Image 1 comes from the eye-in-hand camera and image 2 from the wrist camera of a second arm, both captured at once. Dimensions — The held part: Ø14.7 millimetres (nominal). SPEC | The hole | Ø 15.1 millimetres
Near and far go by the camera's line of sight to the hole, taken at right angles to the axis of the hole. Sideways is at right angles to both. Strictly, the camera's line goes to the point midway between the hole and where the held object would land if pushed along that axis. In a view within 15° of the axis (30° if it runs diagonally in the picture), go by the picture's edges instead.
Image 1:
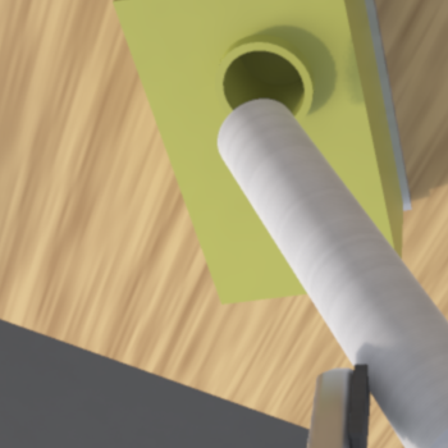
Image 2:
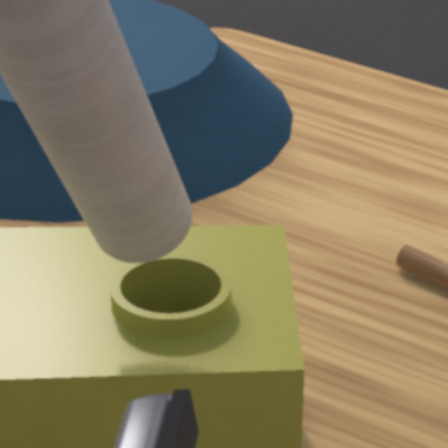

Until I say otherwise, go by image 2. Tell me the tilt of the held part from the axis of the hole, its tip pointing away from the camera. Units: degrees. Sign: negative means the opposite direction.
26

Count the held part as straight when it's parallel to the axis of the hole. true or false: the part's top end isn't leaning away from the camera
true

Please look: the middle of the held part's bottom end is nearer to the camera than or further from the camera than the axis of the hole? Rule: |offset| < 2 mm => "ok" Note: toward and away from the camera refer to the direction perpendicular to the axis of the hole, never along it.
ok

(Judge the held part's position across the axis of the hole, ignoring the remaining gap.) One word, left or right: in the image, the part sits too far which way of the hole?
left

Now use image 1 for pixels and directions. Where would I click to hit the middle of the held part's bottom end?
[257, 136]

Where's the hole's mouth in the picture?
[263, 89]

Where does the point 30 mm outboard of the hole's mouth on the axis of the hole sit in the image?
[239, 170]

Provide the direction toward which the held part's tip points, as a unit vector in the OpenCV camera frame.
[-0.46, -0.65, 0.60]

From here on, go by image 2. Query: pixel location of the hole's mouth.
[171, 285]

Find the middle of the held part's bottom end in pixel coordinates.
[142, 219]

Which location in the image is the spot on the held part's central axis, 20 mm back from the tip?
[103, 138]

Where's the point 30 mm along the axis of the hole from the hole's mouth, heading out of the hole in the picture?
[162, 102]

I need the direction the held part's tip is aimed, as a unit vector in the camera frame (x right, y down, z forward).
[0.04, 0.43, 0.90]

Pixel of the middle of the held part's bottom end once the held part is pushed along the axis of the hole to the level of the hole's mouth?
[146, 282]

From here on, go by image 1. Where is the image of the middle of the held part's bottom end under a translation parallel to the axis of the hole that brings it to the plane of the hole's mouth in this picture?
[265, 108]
